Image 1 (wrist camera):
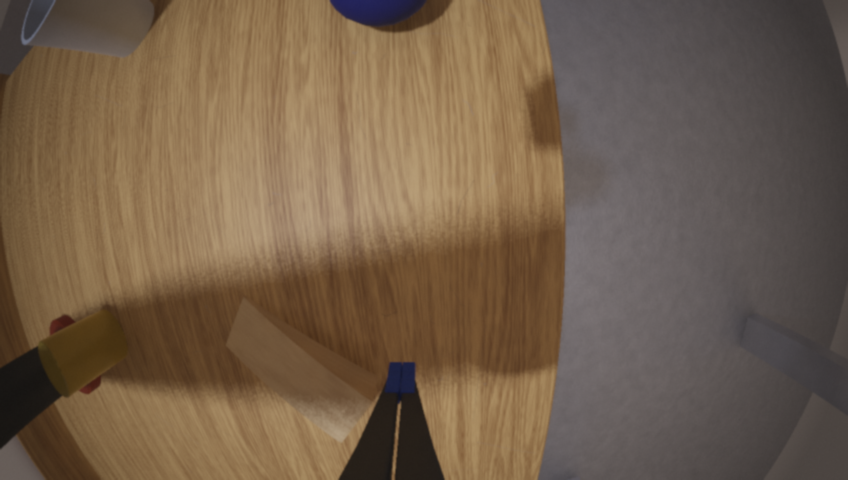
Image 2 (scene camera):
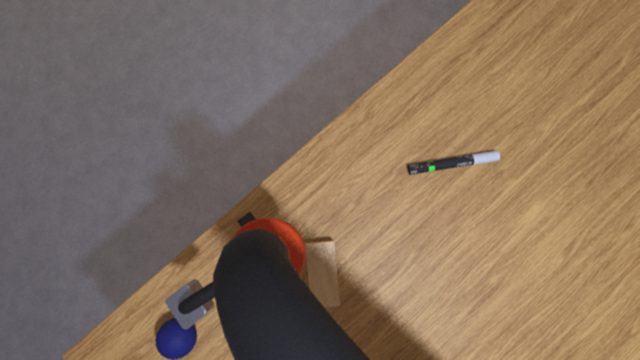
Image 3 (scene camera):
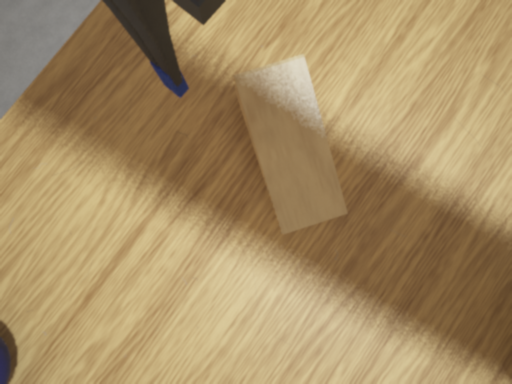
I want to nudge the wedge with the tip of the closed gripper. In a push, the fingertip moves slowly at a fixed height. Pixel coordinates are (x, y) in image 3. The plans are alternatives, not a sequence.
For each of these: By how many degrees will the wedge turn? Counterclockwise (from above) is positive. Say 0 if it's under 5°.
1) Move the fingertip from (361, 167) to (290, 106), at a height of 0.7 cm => 12
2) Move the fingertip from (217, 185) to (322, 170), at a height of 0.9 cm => 41
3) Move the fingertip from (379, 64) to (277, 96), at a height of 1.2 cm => 23
